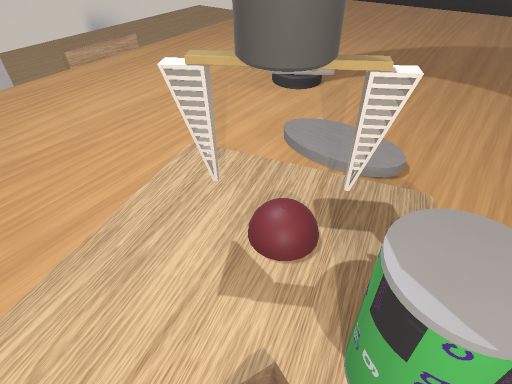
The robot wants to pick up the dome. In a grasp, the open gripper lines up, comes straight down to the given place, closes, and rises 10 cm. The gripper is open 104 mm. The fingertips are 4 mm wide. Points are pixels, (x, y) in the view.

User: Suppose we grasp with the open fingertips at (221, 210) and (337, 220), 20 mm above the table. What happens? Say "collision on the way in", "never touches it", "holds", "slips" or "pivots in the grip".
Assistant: slips
